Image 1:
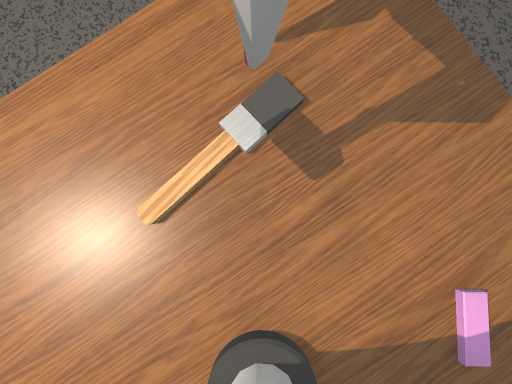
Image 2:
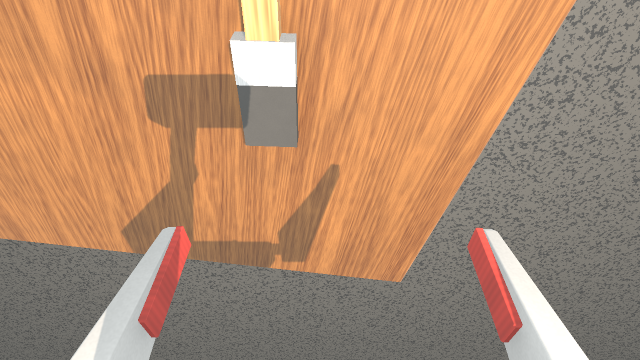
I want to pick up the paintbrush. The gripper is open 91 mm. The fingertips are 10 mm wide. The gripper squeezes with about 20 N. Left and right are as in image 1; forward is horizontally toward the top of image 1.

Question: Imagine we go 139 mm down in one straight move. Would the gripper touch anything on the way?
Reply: Yes.
